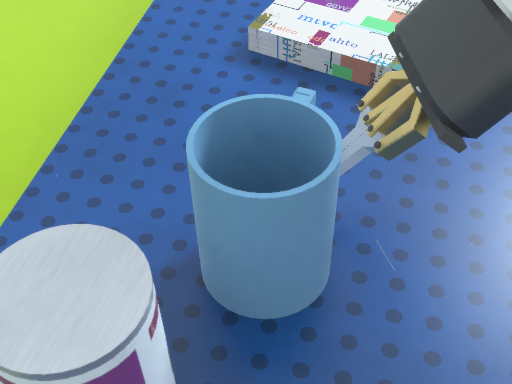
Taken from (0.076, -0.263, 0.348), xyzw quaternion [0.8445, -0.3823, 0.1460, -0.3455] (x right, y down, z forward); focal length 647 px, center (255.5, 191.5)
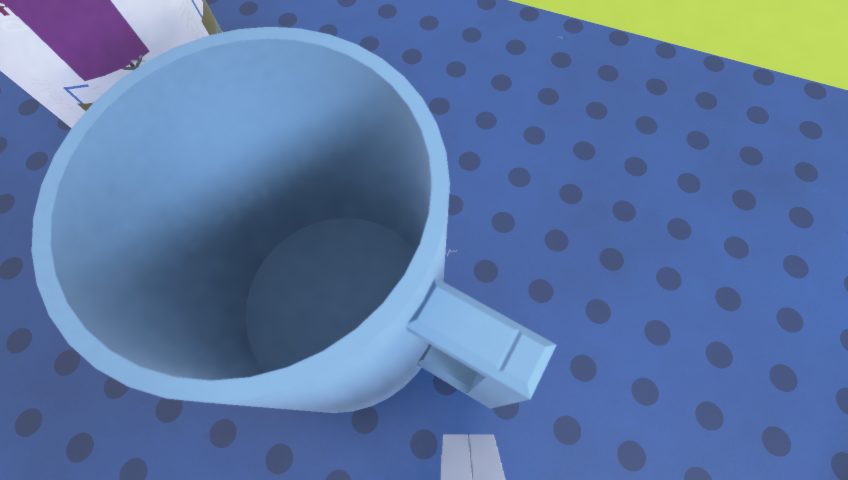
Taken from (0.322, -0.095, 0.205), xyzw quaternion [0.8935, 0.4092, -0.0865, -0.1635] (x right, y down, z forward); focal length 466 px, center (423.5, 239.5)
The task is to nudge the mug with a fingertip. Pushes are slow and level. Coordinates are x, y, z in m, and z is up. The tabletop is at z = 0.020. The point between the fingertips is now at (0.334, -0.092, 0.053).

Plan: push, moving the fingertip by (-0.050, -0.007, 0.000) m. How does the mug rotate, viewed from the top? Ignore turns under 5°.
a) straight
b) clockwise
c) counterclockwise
b
